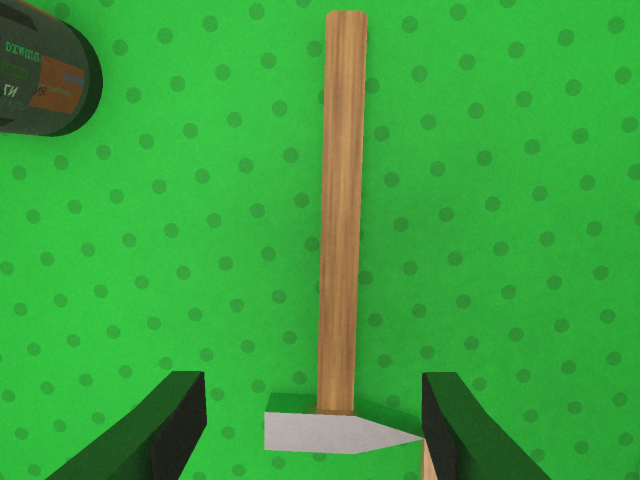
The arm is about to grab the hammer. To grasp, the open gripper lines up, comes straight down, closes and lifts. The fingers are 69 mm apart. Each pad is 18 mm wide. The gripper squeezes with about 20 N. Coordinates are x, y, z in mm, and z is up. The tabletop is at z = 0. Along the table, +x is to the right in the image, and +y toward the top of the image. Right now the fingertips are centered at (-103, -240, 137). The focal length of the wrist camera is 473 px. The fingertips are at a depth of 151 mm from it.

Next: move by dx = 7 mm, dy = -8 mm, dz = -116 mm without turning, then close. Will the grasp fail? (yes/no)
yes
